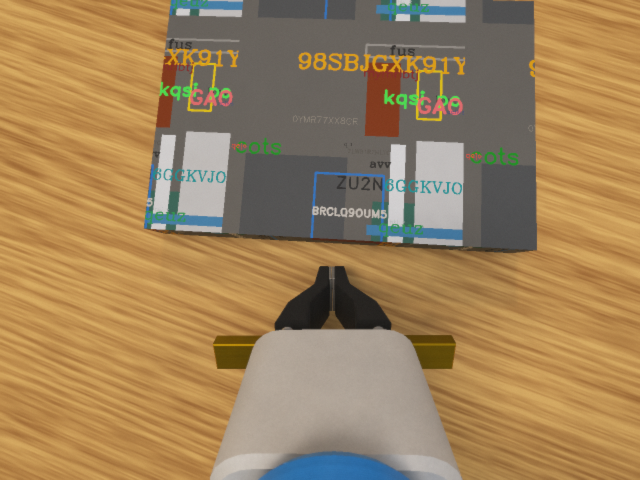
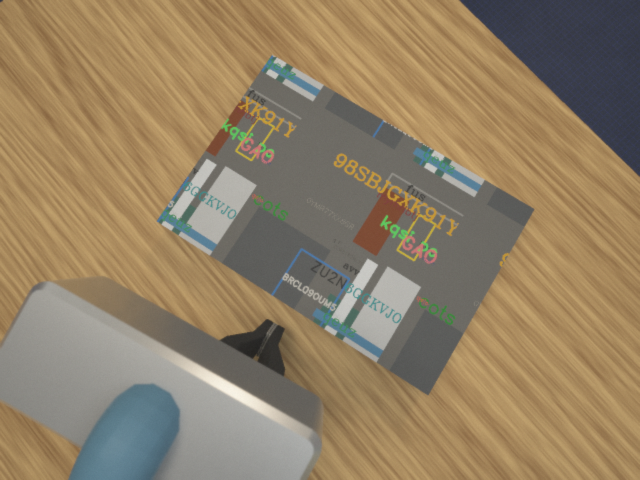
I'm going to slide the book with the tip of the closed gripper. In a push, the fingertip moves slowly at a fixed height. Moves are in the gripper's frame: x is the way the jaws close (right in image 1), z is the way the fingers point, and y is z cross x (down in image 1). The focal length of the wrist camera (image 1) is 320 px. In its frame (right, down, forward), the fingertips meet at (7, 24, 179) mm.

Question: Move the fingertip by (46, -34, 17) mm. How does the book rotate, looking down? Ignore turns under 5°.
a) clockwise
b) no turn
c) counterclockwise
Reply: c
